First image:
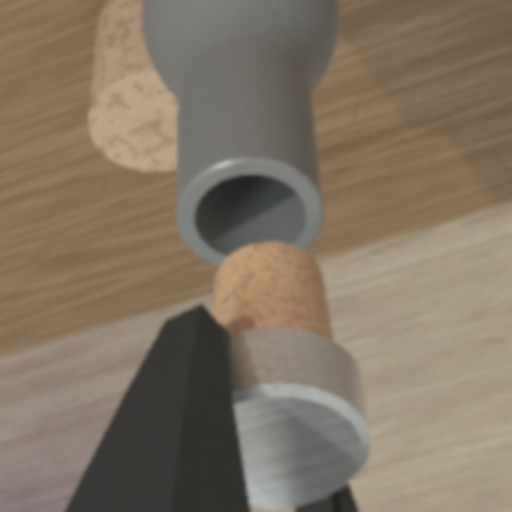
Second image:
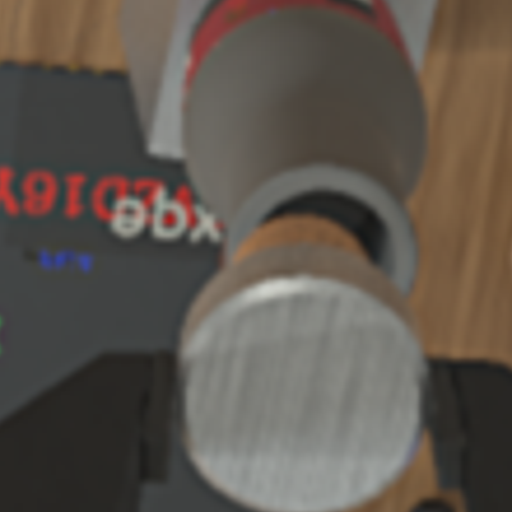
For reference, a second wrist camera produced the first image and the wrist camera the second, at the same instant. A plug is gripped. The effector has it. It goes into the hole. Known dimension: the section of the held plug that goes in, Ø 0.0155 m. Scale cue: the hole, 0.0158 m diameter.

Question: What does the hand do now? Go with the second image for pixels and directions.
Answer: Shift the plug 2.6 mm right and 4.4 mm away from the camera. Then guide it straight in.
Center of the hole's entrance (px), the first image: (250, 218)
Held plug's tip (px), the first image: (269, 283)
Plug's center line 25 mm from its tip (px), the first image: (275, 428)
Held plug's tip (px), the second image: (299, 283)
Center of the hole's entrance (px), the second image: (322, 259)
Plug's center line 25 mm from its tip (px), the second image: (302, 385)
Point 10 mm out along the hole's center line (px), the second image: (326, 292)
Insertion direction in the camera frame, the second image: [-0.01, -0.21, 0.98]
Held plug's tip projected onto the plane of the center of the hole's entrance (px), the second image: (293, 223)
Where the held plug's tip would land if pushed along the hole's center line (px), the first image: (263, 192)
